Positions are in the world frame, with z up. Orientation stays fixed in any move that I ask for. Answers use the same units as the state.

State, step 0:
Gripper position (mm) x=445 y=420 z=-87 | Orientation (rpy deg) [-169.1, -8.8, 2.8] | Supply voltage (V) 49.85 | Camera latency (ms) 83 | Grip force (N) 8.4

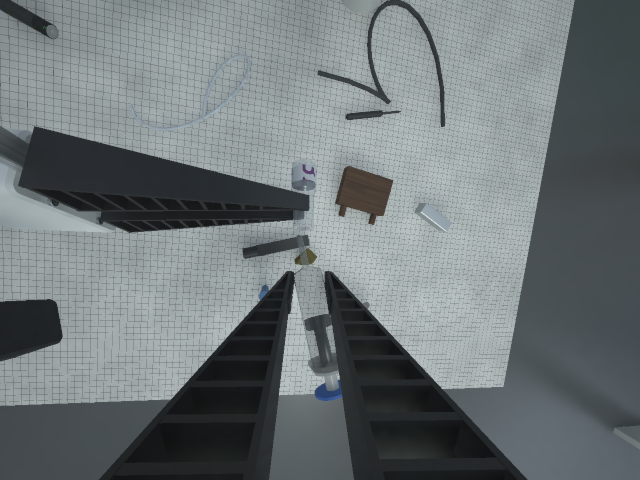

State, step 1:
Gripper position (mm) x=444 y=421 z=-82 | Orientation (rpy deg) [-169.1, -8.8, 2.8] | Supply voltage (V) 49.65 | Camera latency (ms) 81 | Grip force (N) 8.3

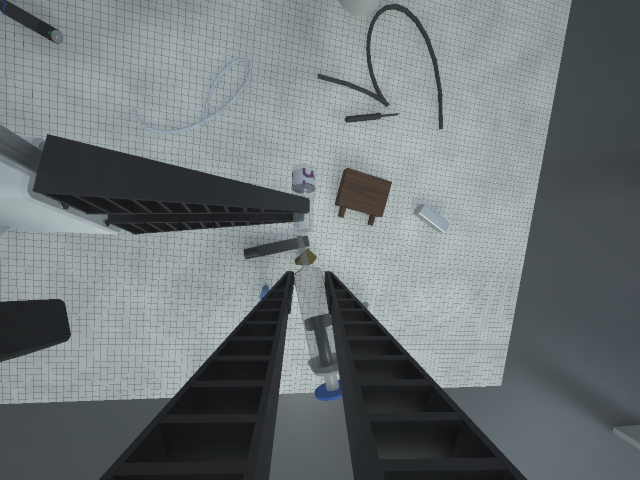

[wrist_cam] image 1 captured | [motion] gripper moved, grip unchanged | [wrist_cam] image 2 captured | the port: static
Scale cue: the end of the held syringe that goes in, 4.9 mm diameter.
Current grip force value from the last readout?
8.3 N
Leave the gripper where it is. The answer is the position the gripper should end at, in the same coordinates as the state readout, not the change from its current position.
x=444 y=421 z=-82
